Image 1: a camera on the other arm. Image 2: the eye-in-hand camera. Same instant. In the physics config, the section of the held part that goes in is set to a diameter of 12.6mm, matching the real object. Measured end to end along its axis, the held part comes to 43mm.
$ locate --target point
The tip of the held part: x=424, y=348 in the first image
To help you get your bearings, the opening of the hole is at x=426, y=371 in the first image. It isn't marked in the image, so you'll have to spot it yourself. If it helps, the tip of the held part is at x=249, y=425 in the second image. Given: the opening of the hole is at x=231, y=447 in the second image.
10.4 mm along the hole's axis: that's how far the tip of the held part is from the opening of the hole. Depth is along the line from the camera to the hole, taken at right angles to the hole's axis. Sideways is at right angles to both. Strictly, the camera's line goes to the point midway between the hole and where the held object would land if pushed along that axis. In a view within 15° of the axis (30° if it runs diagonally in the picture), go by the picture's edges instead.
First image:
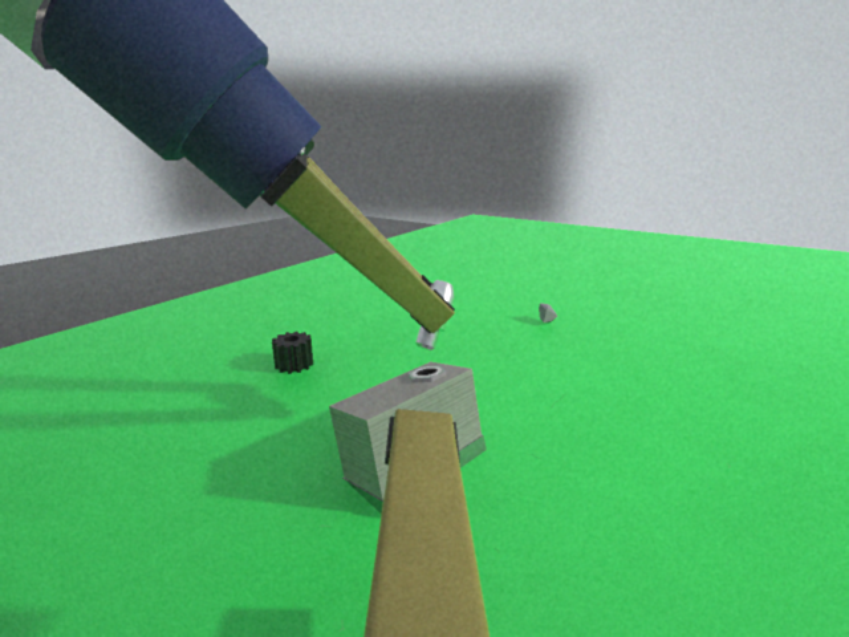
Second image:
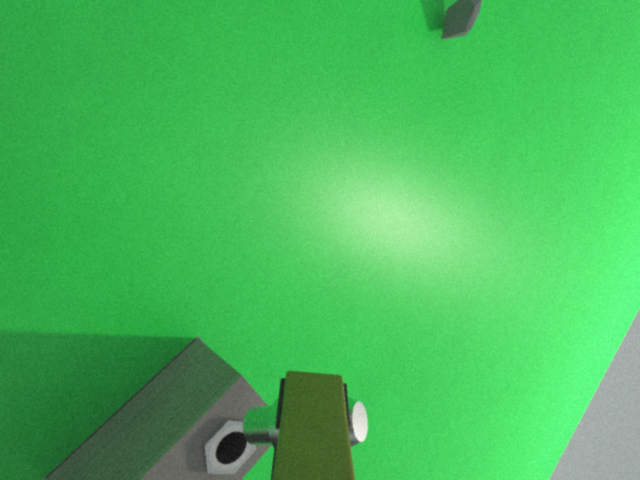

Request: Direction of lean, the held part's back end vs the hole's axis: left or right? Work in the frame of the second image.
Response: Right

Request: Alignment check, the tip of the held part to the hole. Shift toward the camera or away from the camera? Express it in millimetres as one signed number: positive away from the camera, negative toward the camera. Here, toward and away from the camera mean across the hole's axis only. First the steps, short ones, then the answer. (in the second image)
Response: The second image: tip at x=249, y=425, hole at x=231, y=447
The first image: tip at x=424, y=348, hole at x=426, y=371
Let g be the gap along the axis, d the offset away from the second image's camera, and s the offset to the right in the second image
s ≈ 9.5 mm
In the second image it looks -0.8 mm out along the axis: 0.67 g + 0.74 d - 0.03 s = -0.8
In the first image it looks 14.2 mm out along the axis: 0.95 g - 0.24 d + 0.2 s = 14.2
Solving: g = 10.4 mm, d = -10.1 mm
=> +10.1
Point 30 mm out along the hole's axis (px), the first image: x=418, y=322
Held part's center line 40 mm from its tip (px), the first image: x=442, y=287
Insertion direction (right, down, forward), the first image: [0.16, 0.97, 0.20]
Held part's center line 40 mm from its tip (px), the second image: x=352, y=421
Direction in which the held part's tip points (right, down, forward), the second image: [-0.88, 0.21, 0.43]
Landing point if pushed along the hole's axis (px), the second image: x=236, y=412
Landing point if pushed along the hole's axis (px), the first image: x=427, y=364
